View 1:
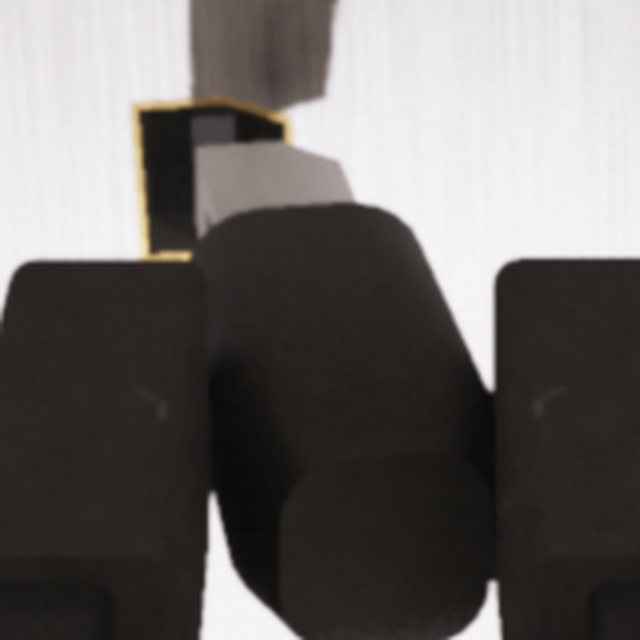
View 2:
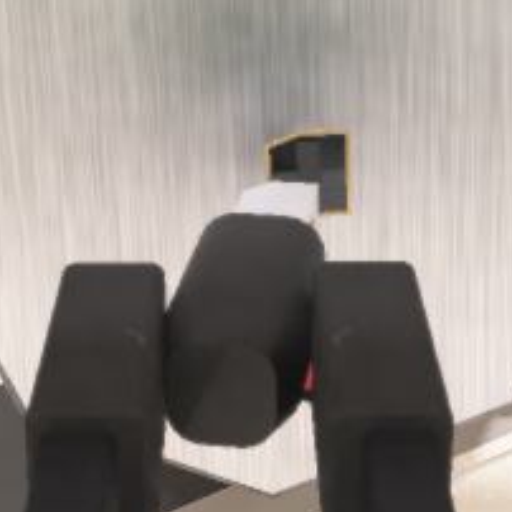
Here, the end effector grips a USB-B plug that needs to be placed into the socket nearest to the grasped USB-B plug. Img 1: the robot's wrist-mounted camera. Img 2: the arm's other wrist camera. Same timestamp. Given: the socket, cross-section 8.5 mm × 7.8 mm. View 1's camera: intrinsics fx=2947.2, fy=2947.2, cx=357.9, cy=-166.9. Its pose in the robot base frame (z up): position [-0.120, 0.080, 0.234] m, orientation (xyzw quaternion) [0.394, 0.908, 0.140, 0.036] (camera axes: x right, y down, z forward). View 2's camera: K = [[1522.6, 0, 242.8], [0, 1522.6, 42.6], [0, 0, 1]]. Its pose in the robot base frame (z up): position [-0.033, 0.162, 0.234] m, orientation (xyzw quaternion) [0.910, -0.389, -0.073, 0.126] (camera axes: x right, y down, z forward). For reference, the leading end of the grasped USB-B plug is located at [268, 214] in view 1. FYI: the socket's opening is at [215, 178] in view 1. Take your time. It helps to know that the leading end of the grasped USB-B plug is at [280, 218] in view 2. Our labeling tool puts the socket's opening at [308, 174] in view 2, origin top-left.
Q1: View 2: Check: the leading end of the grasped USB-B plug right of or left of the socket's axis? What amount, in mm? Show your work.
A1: Tip at [280, 218], socket at [308, 174]
Gap along the axis ≈ 8.2 mm
Pushed straight in, it lands at [281, 187]
Its miss has a component of 26.7 px left
Scale that way ≈ 9.76 px/mm
Offset = 26.7 / 9.76 = 2.7 mm
Answer: left, 2.7 mm

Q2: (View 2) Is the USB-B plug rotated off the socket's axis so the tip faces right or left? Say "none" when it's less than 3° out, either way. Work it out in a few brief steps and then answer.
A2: Tip at [280, 218]
30 mm back along its center line: [229, 369]
If it were straight, that would be at [275, 370]
The difference has a component of 46.6 px left
At about 12.69 px/mm, that's 46.6 / 12.69 = 3.7 mm
Its tail end leans asin(3.7 / 30) = 7° that way, so its tip points right
Answer: right

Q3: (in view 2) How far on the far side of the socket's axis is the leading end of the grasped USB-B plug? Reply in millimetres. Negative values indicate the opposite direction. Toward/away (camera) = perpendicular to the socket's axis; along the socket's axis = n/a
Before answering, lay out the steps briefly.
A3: View 2: tip at [280, 218], socket at [308, 174]
View 1: tip at [268, 214], socket at [215, 178]
Let g be the gap along the axis, d the offset away from view 2's camera, and s the offset to the right in view 2
s ≈ -2.7 mm
In view 2 it looks 4.3 mm out along the axis: 0.37 g + 0.93 d + 0.02 s = 4.3
In view 1 it looks 1.8 mm out along the axis: 0.39 g - 0.92 d + 0.02 s = 1.8
Solving: g = 8.1 mm, d = 1.4 mm
Answer: 1.4
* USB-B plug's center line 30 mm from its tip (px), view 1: [369, 504]
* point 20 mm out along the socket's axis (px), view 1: [214, 346]
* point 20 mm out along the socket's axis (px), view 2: [309, 256]
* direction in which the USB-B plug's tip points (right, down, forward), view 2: [0.16, -0.29, 0.94]
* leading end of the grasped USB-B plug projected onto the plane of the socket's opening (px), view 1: [266, 151]

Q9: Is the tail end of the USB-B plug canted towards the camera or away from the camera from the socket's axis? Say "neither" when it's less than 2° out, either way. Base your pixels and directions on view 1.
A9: neither
